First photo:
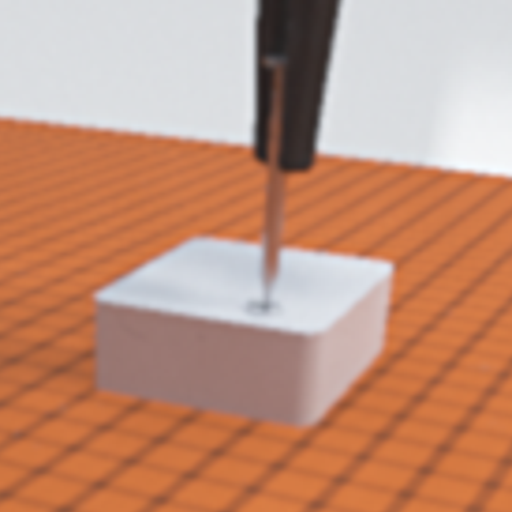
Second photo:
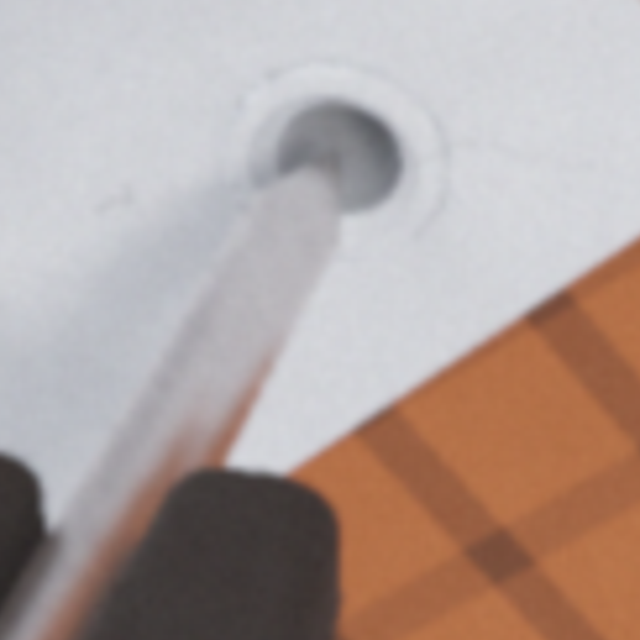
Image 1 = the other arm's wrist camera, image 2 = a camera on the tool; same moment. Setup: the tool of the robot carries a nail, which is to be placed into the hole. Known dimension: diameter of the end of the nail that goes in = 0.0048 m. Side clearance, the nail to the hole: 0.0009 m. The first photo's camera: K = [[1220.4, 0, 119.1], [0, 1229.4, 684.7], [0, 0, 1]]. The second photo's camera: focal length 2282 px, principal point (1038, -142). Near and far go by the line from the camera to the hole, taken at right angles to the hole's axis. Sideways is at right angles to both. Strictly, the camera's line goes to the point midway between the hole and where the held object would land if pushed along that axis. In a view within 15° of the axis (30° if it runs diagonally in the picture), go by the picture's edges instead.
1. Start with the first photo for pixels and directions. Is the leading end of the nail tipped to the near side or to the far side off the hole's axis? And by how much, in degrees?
0°
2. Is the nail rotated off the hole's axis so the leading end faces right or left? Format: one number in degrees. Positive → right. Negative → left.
0
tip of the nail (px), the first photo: (266, 303)
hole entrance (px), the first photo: (263, 304)
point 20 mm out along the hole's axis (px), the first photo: (270, 218)
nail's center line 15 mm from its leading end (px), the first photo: (272, 240)
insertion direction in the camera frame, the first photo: [-0.02, 0.84, 0.55]
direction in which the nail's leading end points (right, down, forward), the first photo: [-0.02, 0.84, 0.55]
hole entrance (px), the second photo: (333, 169)
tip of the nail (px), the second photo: (332, 156)
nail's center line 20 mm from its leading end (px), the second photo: (205, 382)
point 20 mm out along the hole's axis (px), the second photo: (206, 395)
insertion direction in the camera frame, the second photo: [-0.01, -0.37, 0.93]
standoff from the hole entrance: 0 mm
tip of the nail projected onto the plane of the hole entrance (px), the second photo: (333, 155)
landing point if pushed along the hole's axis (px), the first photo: (266, 304)
